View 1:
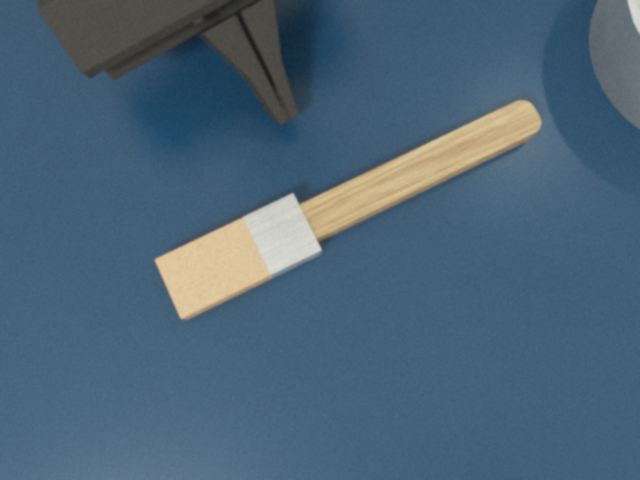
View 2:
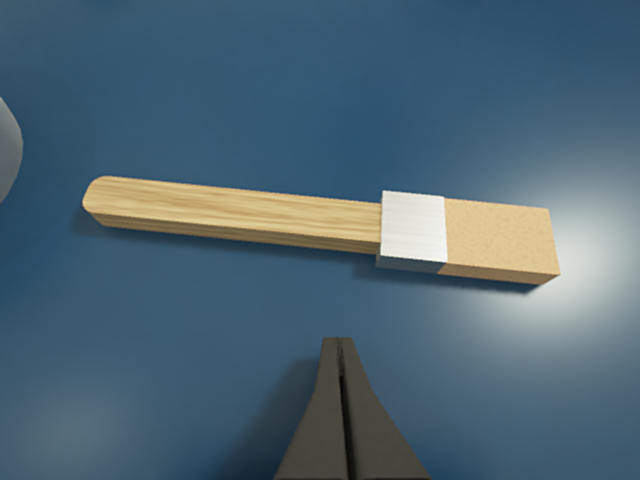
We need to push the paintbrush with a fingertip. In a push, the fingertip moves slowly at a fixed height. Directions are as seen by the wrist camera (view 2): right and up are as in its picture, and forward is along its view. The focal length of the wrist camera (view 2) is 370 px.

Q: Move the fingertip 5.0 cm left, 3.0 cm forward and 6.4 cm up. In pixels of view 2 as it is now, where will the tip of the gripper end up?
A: (220, 187)

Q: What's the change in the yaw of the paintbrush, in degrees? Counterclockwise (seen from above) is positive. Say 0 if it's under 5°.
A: -13

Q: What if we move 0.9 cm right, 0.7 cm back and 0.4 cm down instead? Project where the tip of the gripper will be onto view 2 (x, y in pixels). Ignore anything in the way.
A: (362, 370)
